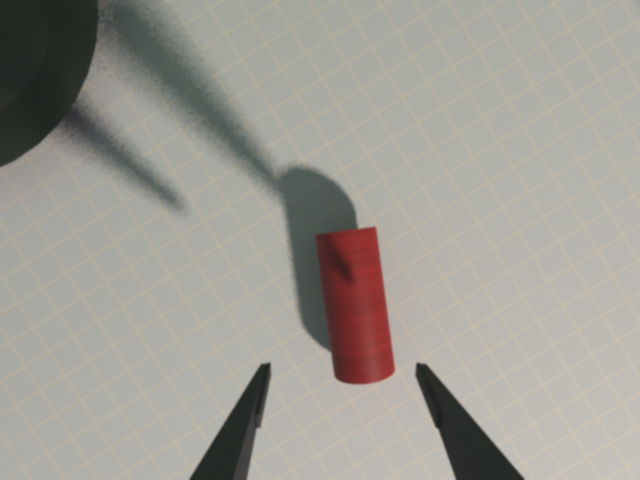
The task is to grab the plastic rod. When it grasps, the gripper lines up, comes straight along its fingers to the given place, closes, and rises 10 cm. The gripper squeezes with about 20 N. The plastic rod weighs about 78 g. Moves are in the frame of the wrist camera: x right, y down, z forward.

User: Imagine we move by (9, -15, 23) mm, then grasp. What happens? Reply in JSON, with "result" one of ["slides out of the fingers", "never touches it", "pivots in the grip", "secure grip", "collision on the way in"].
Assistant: {"result": "never touches it"}
